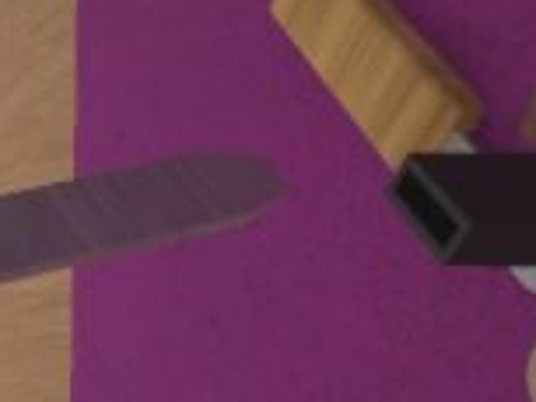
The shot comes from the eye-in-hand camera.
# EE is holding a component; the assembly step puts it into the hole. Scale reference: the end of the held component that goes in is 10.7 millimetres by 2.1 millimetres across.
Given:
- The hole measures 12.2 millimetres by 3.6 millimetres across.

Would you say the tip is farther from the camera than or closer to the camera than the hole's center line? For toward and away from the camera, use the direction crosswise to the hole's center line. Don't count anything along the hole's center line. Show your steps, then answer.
Tip at x=274, y=175, hole at x=425, y=207
Gap along the axis ≈ 20.0 mm
Pushed straight in, it lands at x=437, y=175
Its miss has a component of 8.6 px closer to the camera
Scale that way ≈ 5.97 px/mm
Offset = 8.6 / 5.97 = 1.4 mm
Answer: closer
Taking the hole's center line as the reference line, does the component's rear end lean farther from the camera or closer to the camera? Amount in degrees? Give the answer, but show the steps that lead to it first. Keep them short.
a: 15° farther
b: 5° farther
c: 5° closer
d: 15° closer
If it were straight, the component would be seen about 60° from end-on
It's seen about 45° from end-on
Its rear end leans 60 - 45 = 15° closer to the camera, so its tip points farther from the camera
Answer: d
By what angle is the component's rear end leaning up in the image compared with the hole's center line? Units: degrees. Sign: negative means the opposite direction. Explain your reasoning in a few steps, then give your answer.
Tip at x=274, y=175
30 mm back along its center line: x=63, y=224
If it were straight, that would be at x=28, y=174
The difference has a component of 49.1 px down in the image
At about 8.52 px/mm, that's 49.1 / 8.52 = 5.8 mm
Its rear end leans asin(5.8 / 30) = 11° that way, so its tip points up in the image
Answer: -11
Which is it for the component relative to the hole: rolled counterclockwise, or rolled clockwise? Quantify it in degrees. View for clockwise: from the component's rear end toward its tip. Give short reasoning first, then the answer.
Across its tip, its midline runs from x=258, y=159 to x=290, y=191
Matched to the hole, that would run from x=257, y=161 to x=291, y=188
So it's rolled about 8° clockwise
Answer: clockwise, 8°
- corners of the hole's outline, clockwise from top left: x=407, y=167, x=459, y=227, x=443, y=250, x=393, y=190
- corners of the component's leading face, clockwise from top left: x=260, y=156, x=292, y=188, x=287, y=194, x=256, y=162
